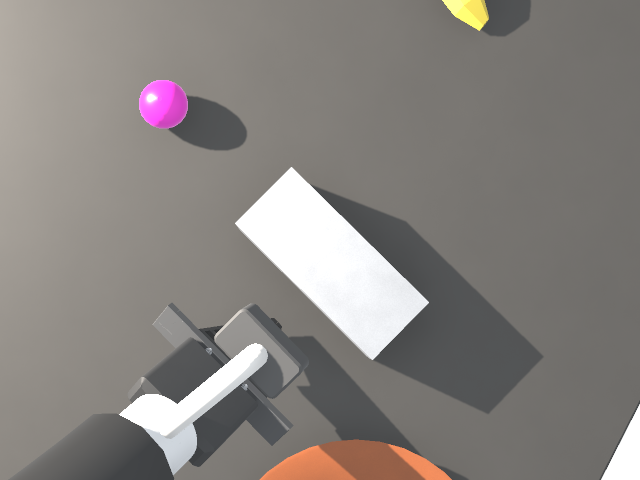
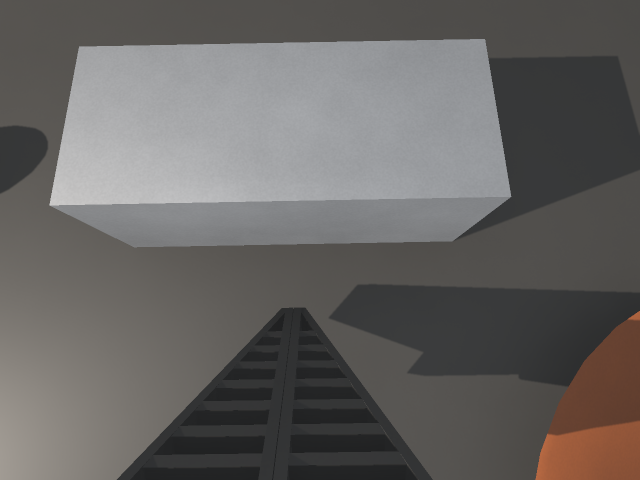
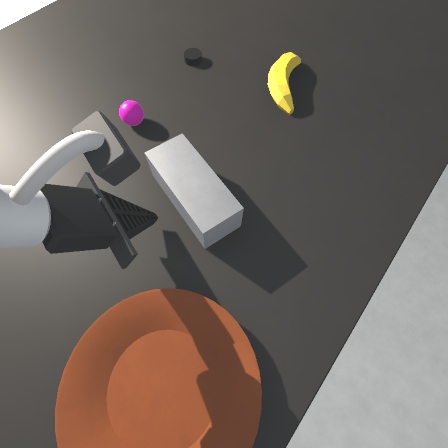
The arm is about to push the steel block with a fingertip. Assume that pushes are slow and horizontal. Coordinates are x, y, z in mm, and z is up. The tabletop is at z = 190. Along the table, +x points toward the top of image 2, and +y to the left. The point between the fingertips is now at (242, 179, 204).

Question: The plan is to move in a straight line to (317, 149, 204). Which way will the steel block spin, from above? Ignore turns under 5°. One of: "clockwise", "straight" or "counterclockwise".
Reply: counterclockwise

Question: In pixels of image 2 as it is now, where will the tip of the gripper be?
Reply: (368, 137)

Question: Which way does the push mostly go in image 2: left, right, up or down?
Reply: up

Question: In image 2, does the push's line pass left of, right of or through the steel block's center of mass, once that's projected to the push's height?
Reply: Right of it
